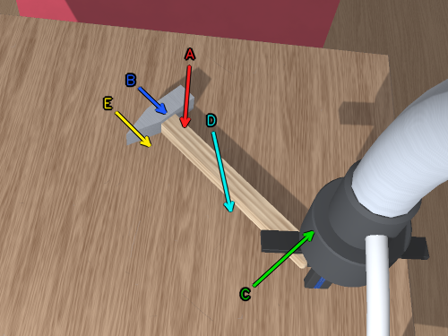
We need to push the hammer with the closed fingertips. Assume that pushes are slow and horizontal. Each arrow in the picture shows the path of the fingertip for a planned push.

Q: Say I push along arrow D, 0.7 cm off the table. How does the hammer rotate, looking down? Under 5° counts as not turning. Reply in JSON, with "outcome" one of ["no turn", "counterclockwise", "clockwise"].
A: {"outcome": "clockwise"}

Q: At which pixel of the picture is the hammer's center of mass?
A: [172, 123]

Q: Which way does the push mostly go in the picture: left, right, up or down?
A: down

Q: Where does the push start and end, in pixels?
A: From [213, 132] to [230, 210]
